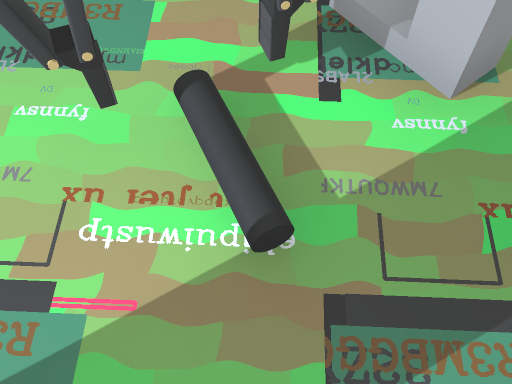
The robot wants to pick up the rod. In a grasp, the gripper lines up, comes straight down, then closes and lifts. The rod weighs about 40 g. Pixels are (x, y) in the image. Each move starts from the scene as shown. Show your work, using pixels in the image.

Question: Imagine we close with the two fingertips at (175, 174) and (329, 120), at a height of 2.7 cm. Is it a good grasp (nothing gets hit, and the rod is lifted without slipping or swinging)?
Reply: Way in: clear.
Between the pads: nothing. They close 0.4 cm short of it.
Answer: No

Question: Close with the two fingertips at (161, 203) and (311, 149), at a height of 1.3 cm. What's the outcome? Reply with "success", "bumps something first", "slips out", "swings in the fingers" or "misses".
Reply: Way in: clear.
The fingers overlap it by 1.0 cm from their tips.
Width at the pads: 2.2 cm
Once gripped, the pads press on it about 5° from head-on.
Weight: about 40 g
Center of mass: (228, 154), 1.5 cm horizontally from the middle of where it's gripped
The pads can hold that.
Answer: success

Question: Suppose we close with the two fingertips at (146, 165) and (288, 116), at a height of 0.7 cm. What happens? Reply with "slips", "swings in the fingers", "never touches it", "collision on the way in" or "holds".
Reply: Way in: clear.
The fingers overlap it by 1.6 cm from their tips.
Width at the pads: 2.2 cm
Once gripped, the pads press on it head-on.
Weight: about 40 g
Center of mass: (228, 154), 1.4 cm horizontally from the middle of where it's gripped
The pads can hold that.
Answer: holds

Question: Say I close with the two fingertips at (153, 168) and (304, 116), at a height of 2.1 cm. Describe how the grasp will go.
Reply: Way in: clear.
The fingers overlap it by 0.2 cm from their tips.
They meet a corner or a slope.
That's too steep for friction to hold.
Answer: It slips out of the fingers as they lift.

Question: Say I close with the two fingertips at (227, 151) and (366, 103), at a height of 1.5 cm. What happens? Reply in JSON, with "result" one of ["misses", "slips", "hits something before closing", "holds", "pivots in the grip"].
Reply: Way in: a finger hits the rod at (220, 131).
Answer: {"result": "hits something before closing"}

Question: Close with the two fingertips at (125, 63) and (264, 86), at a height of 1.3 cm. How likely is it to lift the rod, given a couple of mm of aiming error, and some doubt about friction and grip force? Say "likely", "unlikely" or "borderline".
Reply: Way in: clear.
The fingers overlap it by 1.0 cm from their tips.
They meet a corner or a slope.
That's too steep for friction to hold.
Answer: unlikely

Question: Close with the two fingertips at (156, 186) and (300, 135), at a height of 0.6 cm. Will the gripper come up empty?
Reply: Way in: clear.
The fingers overlap it by 1.7 cm from their tips.
Width at the pads: 2.2 cm
Once gripped, the pads press on it head-on.
Weight: about 40 g
Center of mass: (228, 154), 0.0 cm horizontally from the middle of where it's gripped
The pads can hold that.
Answer: No.

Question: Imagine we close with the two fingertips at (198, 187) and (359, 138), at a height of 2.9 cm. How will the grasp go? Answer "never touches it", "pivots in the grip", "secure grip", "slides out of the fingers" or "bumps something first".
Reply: Way in: clear.
Between the pads: nothing. They close 0.6 cm short of it.
Answer: never touches it
